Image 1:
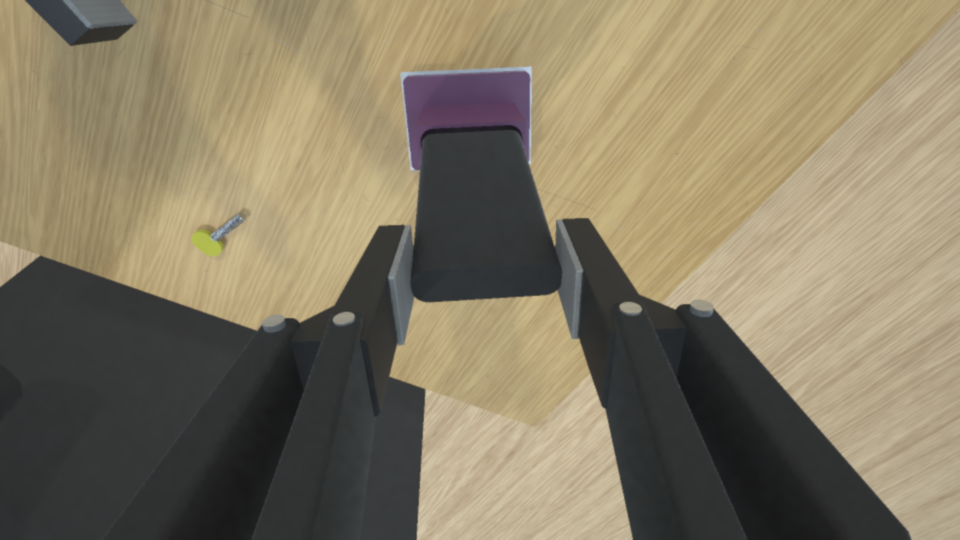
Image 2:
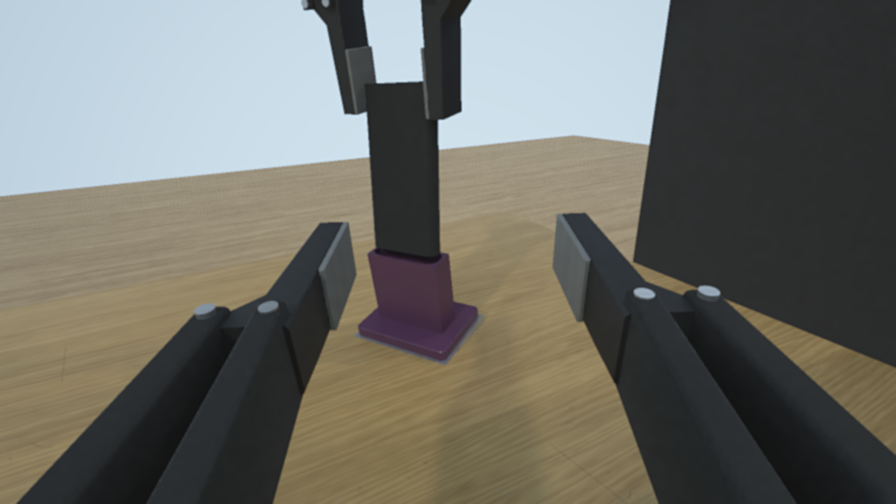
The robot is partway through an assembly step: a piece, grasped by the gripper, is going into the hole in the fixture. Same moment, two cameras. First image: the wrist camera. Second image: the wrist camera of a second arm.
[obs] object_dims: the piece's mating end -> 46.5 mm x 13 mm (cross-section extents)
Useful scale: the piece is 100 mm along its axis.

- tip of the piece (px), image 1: (471, 145)
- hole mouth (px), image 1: (471, 142)
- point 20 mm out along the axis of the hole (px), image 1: (472, 153)
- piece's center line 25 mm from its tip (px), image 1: (474, 169)
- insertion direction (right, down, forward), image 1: [-0.04, -0.46, 0.89]
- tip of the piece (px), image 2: (407, 249)
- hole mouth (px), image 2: (407, 253)
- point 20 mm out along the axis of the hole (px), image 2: (403, 225)
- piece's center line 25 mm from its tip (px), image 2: (405, 211)
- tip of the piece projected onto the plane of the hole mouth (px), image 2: (407, 253)
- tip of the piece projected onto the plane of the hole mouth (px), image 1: (471, 143)

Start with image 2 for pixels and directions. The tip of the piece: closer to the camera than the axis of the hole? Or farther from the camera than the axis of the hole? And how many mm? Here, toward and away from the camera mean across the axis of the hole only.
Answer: 0.3 mm farther

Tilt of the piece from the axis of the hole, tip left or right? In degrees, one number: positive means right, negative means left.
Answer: -6

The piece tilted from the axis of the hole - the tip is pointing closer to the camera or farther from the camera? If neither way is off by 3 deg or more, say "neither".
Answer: closer

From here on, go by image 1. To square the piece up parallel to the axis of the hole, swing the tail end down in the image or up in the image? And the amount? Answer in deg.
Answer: 11 deg up
